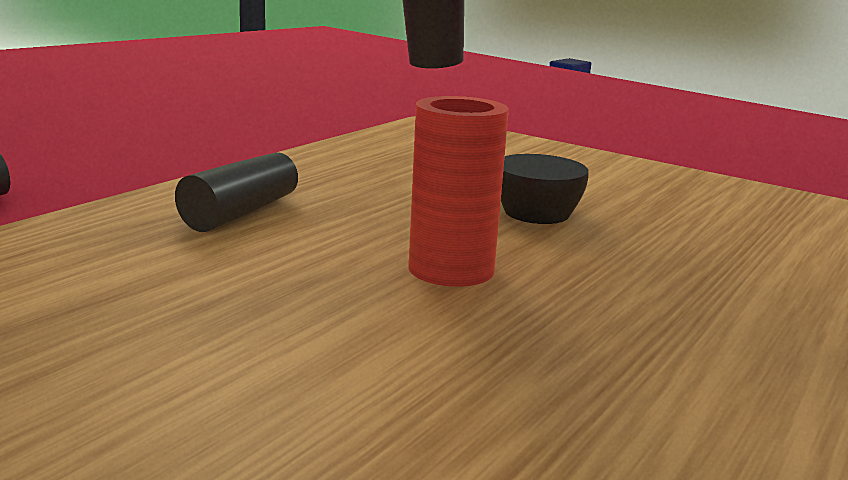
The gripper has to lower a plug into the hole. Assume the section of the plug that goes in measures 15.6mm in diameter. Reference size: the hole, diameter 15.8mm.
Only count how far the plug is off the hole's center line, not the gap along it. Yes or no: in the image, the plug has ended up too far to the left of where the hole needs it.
Yes
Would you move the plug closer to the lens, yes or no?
Yes
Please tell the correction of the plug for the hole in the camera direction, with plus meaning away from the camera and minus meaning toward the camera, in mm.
-10.7 mm
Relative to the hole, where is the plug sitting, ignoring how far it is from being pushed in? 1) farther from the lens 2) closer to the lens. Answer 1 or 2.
1
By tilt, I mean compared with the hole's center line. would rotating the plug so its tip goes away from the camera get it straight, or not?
no
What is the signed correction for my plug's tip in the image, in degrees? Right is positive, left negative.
-6°
